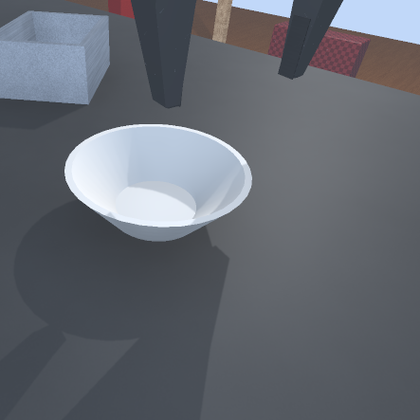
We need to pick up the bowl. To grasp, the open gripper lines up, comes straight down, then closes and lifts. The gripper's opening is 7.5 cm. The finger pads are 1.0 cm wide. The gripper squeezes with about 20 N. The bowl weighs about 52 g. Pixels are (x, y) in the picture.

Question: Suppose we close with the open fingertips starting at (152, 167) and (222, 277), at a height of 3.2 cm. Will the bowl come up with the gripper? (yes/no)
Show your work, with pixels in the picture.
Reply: Way in: clear.
Between the pads: nothing. They close 0.3 cm short of it.
Answer: no
